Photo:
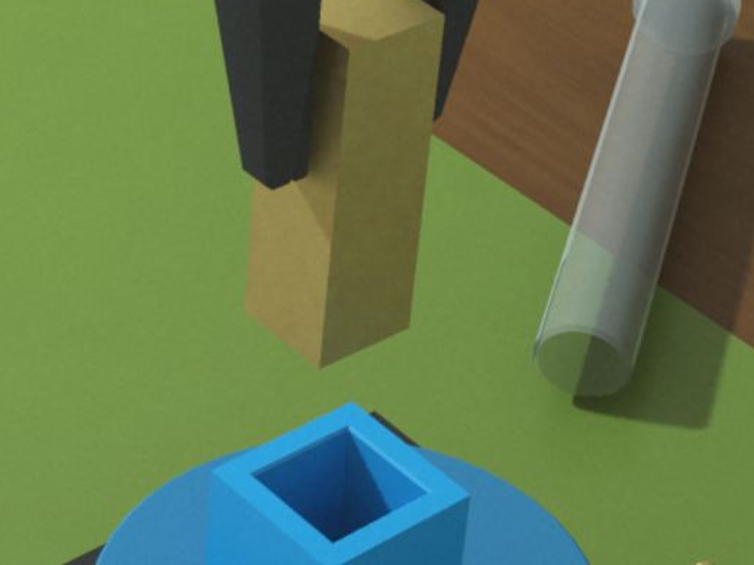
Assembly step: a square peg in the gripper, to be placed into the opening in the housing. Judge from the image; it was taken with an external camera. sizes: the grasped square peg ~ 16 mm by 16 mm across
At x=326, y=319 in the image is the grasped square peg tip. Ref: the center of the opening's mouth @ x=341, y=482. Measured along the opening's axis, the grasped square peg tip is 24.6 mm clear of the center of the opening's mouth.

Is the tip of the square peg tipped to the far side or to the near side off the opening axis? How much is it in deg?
0.9 degrees to the near side

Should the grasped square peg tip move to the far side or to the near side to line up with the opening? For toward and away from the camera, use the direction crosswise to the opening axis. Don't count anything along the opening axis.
Near side

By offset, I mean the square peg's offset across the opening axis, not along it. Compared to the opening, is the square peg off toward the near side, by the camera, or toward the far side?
Toward the far side, 5 mm.

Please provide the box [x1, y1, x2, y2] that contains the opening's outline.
[253, 427, 428, 541]

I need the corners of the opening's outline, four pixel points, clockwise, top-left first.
x=253, y=474, x=348, y=427, x=428, y=490, x=333, y=541

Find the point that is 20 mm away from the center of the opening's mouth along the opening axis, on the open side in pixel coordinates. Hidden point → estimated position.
x=352, y=370

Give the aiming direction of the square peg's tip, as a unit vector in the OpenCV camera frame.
[-0.14, 0.86, 0.49]

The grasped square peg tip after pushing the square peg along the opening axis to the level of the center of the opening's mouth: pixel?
x=314, y=458

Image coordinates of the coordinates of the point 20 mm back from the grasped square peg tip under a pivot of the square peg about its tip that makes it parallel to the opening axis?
x=337, y=200
